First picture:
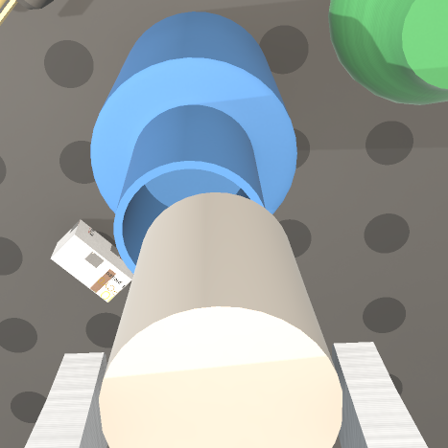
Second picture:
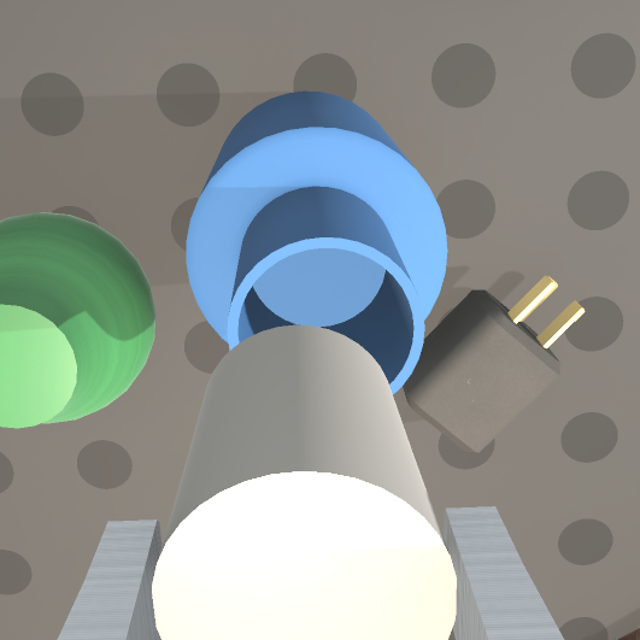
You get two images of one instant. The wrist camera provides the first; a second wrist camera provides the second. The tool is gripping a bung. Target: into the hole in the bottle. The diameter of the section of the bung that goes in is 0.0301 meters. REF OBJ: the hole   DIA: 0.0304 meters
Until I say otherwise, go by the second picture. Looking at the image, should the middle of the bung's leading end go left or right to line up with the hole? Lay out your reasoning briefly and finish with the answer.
Leading end at (298, 411), hole at (325, 331)
Gap along the axis ≈ 19.0 mm
Pushed straight in, it lands at (296, 356)
Its miss has a component of 31.3 px left
Scale that way ≈ 5.75 px/mm
Offset = 31.3 / 5.75 = 5.4 mm
=> Right

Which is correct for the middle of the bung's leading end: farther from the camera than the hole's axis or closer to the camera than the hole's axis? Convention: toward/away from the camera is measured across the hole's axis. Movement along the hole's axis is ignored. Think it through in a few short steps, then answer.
The second picture: leading end at (298, 411), hole at (325, 331)
The first picture: leading end at (215, 261), hole at (190, 231)
Let g be the gap along the axis, d the offset away from the second picture's camera, and s the offset to the right in the second picture
s ≈ -5.4 mm
In the second picture it looks 11.3 mm out along the axis: 0.41 g + 0.91 d + 0.05 s = 11.3
In the first picture it looks 5.4 mm out along the axis: 0.5 g - 0.86 d + 0.1 s = 5.4
Solving: g = 19.0 mm, d = 4.1 mm
=> Farther

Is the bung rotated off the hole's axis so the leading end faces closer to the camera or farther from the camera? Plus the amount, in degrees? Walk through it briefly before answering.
If it were straight, the bung would be seen about 30° from end-on
It's seen about 31° from end-on
Its back end leans 31 - 30 = 1° farther from the camera, so its leading end points closer to the camera
=> Closer, 1°

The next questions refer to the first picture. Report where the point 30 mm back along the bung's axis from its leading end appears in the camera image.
(219, 374)

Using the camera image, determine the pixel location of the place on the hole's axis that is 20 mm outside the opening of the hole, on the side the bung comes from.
(188, 285)

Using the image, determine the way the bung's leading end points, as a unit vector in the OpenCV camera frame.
[0.01, -0.29, 0.96]

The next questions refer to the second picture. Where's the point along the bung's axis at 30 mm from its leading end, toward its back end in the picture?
(302, 555)

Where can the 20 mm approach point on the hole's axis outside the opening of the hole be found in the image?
(332, 387)

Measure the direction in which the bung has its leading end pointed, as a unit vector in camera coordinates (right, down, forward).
[0.01, -0.29, 0.96]

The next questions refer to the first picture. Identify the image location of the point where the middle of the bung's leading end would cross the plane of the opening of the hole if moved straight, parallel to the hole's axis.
(214, 213)
